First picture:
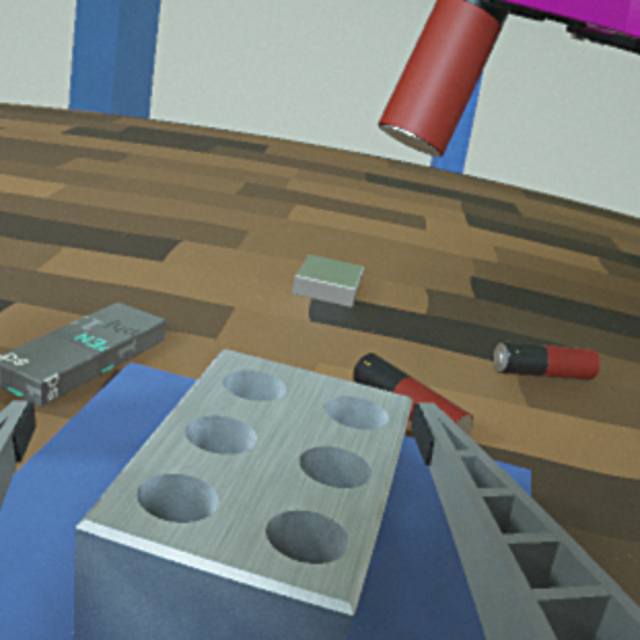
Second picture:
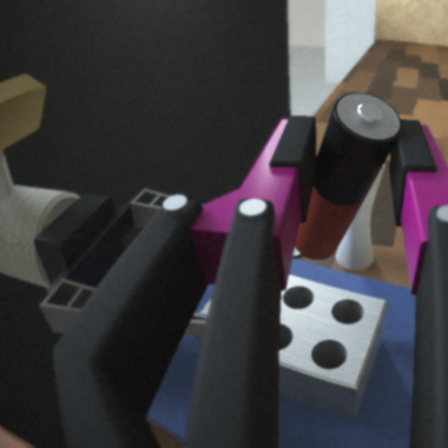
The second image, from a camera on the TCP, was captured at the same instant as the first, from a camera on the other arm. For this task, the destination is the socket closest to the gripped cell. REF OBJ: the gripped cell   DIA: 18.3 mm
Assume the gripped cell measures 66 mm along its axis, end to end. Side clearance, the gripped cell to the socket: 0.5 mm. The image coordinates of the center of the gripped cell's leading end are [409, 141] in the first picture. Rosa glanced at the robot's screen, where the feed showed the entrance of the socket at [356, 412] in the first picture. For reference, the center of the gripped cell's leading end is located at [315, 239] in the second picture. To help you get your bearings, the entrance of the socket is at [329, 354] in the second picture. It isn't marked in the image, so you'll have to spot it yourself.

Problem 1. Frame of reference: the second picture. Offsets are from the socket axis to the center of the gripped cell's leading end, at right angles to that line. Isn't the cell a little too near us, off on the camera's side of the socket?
No
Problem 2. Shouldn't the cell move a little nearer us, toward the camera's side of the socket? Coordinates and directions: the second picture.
Yes
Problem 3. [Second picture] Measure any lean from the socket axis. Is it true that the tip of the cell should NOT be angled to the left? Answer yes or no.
yes
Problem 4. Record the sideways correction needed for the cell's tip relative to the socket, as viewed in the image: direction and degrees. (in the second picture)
Right, 13°
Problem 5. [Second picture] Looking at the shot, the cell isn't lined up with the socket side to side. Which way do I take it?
Right
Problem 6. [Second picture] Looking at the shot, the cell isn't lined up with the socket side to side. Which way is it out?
Left
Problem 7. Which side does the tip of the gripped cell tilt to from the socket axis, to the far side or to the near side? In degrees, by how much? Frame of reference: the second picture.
20 deg to the far side
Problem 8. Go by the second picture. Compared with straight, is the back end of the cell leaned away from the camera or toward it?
Toward the camera
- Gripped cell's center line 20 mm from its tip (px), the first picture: [442, 73]
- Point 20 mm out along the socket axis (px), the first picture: [370, 351]
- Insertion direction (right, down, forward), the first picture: [-0.11, 0.87, 0.49]
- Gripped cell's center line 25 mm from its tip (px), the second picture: [330, 203]
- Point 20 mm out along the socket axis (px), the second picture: [328, 333]
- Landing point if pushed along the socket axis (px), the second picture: [321, 350]
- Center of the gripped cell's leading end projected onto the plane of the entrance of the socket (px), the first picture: [351, 418]
